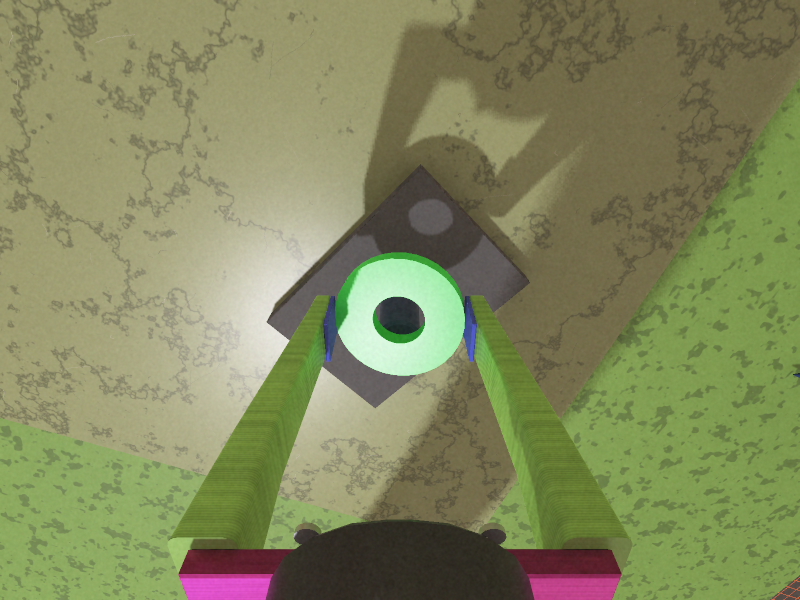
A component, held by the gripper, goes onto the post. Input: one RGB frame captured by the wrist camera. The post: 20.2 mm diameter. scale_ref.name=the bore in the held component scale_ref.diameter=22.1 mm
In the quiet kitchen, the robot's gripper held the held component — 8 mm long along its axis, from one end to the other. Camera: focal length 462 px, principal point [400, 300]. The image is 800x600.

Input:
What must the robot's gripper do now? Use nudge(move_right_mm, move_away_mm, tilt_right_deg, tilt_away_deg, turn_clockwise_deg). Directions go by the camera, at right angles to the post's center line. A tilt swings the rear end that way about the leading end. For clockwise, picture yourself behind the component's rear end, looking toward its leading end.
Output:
nudge(-0.8, 17.7, 7, 1, 0)

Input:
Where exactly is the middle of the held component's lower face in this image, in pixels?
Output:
[401, 312]

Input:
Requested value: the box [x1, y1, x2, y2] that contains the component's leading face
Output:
[339, 252, 464, 365]

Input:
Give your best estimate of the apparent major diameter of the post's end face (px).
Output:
38 px

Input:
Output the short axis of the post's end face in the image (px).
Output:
32 px

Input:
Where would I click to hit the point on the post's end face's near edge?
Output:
[399, 324]

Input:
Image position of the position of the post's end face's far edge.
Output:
[399, 356]

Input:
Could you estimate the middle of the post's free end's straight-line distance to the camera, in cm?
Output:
21.3 cm

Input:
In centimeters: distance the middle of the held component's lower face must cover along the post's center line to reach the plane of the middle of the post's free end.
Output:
0.56 cm

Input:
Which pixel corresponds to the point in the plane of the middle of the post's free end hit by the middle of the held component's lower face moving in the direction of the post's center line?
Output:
[401, 306]
